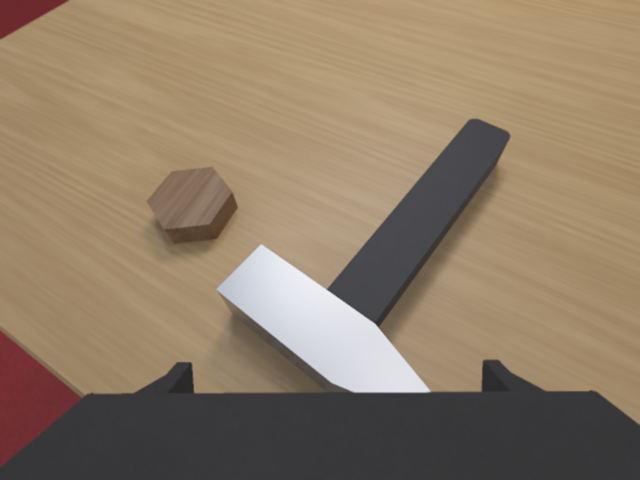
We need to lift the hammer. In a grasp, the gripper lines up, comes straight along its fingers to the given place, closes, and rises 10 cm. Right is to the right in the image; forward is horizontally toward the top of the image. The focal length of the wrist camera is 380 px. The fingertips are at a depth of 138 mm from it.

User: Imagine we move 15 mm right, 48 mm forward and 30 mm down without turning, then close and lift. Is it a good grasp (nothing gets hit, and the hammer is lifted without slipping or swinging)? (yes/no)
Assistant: no

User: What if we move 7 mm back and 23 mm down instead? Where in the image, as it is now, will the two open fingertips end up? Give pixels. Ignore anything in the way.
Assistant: [209, 410] and [466, 409]

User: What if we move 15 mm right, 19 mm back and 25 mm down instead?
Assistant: [242, 444] and [510, 444]
